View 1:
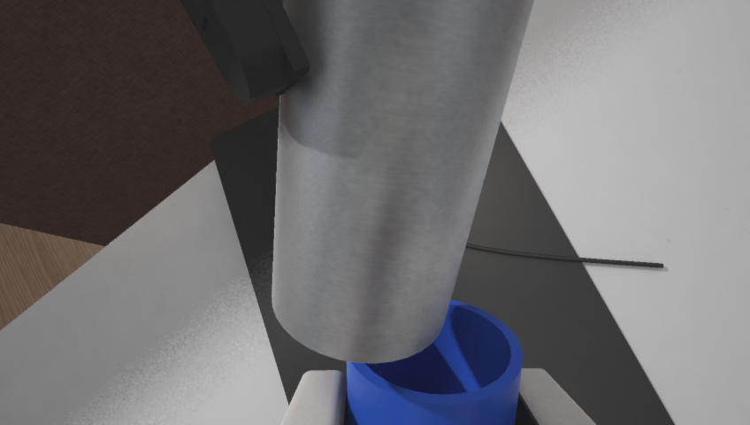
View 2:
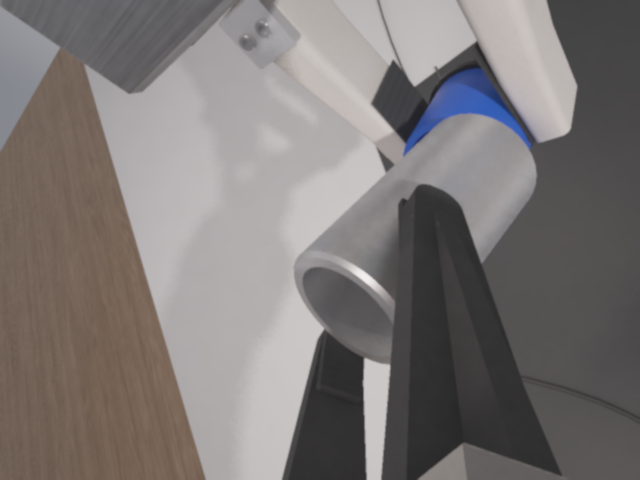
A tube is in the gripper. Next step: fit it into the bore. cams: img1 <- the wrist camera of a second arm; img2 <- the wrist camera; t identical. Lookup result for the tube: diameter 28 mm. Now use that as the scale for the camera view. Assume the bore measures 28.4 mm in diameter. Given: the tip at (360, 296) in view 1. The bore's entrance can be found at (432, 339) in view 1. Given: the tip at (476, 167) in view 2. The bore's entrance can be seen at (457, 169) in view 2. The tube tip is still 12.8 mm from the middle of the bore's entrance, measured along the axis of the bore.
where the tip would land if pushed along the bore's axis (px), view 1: (360, 362)
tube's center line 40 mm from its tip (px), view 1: (401, 30)
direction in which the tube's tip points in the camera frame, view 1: [-0.14, 0.89, 0.43]
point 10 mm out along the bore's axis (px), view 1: (434, 292)
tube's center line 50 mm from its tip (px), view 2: (353, 306)
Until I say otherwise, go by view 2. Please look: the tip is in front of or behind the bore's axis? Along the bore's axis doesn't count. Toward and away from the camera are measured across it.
in front
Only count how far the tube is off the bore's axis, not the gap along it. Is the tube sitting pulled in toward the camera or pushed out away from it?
Pulled in toward the camera, 14.1 mm.
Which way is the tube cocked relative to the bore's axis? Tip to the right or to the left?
right
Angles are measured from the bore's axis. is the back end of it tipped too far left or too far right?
left
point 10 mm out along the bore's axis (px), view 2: (446, 192)
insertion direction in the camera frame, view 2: [0.46, -0.70, 0.55]
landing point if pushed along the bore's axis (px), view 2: (490, 136)
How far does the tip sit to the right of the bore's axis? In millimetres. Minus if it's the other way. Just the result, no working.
4.2
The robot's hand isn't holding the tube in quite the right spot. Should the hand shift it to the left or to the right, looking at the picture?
It should shift it to the left.
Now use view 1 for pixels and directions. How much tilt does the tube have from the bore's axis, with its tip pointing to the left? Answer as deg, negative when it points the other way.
9
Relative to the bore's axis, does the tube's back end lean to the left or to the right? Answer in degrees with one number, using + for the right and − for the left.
9
